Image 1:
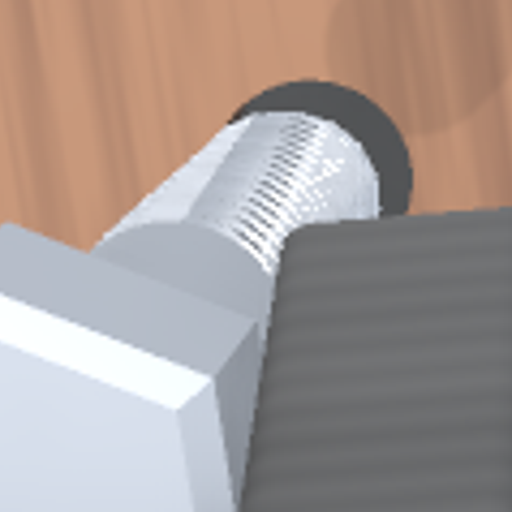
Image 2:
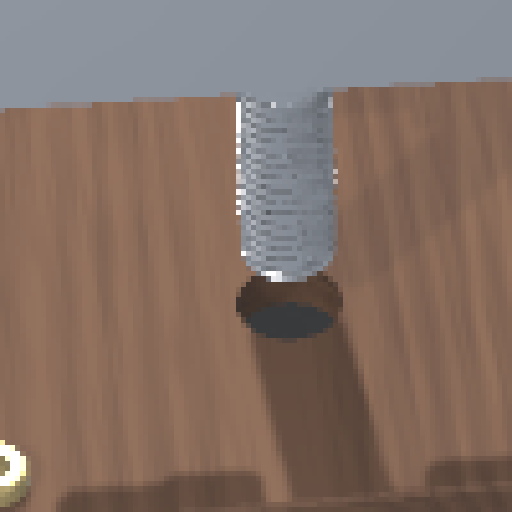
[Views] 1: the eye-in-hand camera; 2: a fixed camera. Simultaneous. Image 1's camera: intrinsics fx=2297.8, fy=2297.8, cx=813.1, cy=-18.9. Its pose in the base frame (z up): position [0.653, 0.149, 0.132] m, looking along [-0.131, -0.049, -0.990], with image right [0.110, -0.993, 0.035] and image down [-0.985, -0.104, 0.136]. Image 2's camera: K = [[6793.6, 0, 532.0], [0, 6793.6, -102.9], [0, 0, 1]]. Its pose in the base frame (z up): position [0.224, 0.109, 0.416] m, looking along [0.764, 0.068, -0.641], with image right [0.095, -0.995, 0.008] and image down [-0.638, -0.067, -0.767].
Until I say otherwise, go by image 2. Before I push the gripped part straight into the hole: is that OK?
Yes. It's lined up and straight, so push it straight in.
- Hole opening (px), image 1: [312, 178]
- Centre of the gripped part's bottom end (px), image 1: [287, 200]
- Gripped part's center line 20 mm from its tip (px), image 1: [167, 340]
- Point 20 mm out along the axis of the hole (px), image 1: [209, 303]
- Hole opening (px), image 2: [289, 302]
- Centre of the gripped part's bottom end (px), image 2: [288, 250]
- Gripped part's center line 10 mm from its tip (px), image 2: [285, 160]
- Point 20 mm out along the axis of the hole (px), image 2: [285, 121]
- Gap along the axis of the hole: 5.6 mm
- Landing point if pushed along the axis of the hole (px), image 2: [289, 300]
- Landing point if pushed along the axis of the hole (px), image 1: [311, 171]
